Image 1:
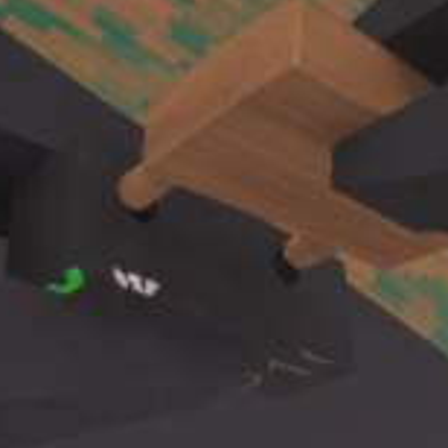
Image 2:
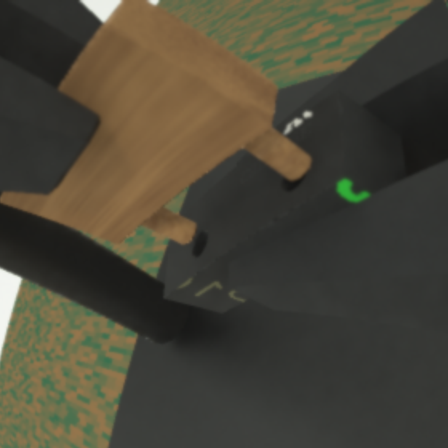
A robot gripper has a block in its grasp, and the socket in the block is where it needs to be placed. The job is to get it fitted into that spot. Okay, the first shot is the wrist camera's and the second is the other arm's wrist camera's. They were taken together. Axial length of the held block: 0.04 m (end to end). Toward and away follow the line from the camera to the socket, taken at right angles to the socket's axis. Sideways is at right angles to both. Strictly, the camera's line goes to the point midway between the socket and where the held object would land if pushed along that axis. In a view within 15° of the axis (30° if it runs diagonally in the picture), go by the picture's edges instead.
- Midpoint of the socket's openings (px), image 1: [220, 236]
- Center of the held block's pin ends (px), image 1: [219, 225]
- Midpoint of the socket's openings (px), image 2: [240, 212]
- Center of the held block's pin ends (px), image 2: [238, 203]
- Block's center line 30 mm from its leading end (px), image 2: [100, 131]
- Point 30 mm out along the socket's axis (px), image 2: [96, 163]
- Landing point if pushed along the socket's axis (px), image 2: [247, 207]
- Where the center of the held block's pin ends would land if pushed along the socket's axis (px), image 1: [209, 230]
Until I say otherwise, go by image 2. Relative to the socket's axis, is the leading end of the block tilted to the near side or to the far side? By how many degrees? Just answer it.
Far side, 1.5 degrees
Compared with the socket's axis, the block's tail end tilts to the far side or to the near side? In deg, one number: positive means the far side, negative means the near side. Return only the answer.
-1.5
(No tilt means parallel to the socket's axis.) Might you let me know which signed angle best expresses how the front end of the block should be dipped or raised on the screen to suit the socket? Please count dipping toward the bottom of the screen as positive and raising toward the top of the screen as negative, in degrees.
-7.7°
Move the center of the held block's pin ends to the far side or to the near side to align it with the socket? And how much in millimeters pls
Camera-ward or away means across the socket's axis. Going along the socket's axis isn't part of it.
Far side, 2 mm
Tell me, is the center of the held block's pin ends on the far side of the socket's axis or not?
No
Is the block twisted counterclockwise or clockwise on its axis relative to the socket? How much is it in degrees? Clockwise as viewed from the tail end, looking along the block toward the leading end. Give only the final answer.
Clockwise, 0.1 degrees
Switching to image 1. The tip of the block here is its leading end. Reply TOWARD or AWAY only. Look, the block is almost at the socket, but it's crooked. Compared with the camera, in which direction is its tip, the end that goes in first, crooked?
AWAY
